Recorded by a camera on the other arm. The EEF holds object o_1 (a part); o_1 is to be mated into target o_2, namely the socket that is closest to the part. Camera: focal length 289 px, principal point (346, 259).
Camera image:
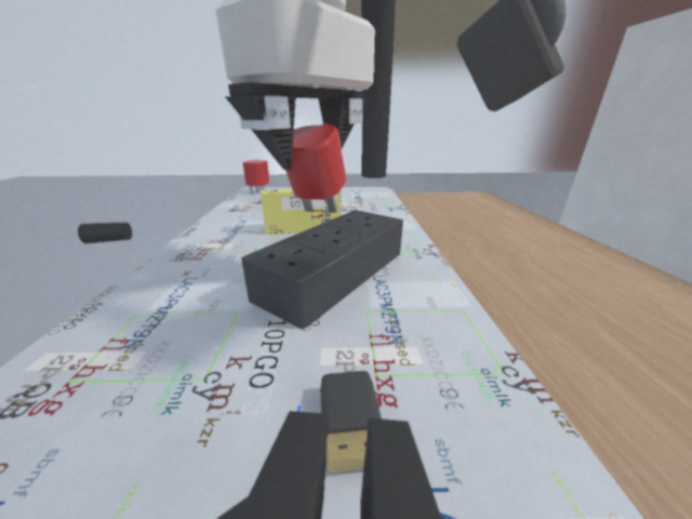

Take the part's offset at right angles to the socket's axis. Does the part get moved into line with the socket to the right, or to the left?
right
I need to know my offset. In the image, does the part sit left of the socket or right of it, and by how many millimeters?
Left of it, 5.0 mm
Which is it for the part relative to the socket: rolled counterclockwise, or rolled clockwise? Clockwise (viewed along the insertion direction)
counterclockwise
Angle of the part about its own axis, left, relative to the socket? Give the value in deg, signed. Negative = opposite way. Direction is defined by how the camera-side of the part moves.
-16
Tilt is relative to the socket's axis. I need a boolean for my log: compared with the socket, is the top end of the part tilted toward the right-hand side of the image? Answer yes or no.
no
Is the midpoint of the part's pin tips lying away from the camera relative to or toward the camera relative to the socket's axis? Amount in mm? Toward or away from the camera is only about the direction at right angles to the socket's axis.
Hard to tell from this view: probably between 2.0 mm away and 13.0 mm away. A closer look or another angle would help.
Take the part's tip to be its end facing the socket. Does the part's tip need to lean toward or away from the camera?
It needs to lean toward the camera.
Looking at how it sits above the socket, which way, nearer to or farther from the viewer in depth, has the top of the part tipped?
Toward the viewer
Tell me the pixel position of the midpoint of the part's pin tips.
(325, 204)
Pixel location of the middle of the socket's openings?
(331, 234)
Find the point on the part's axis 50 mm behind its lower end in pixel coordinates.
(310, 147)
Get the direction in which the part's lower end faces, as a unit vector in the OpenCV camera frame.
[0.17, 0.69, 0.70]
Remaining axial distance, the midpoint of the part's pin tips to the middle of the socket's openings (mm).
26.1 mm
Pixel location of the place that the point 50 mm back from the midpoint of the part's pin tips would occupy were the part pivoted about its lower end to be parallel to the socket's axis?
(323, 140)
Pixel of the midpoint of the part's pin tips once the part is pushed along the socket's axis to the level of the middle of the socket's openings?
(326, 233)
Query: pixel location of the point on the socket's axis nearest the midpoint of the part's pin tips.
(331, 205)
